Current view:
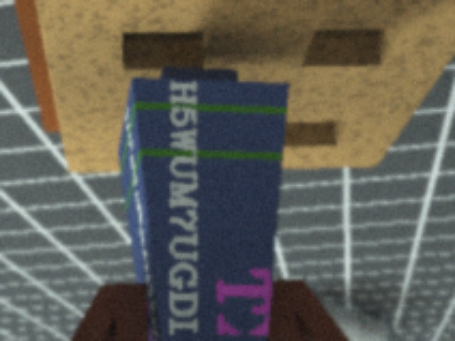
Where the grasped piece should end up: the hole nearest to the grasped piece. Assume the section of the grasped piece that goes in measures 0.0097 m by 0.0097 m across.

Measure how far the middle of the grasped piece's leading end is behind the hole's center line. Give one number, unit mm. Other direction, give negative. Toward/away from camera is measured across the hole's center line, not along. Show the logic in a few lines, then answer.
Tip at (194, 82), hole at (164, 51)
Gap along the axis ≈ 3.2 mm
Pushed straight in, it lands at (193, 60)
Its miss has a component of 10.2 px away from the viewer
Scale that way ≈ 3.32 px/mm
Offset = 10.2 / 3.32 = 3.1 mm
Answer: 3.1

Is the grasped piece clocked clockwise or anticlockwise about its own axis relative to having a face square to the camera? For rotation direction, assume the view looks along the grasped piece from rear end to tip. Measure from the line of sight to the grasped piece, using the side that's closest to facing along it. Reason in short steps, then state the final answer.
Across its tip, its midline runs from (159, 81) to (229, 84)
Square to the camera, that would run from (159, 83) to (229, 81)
So it's rolled about 9° clockwise
Answer: Clockwise

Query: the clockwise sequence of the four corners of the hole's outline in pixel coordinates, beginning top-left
(122, 32), (210, 31), (204, 68), (123, 70)

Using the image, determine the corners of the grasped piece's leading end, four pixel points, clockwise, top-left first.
(163, 66), (235, 69), (223, 97), (156, 95)

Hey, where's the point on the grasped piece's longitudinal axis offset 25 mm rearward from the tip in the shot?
(201, 287)
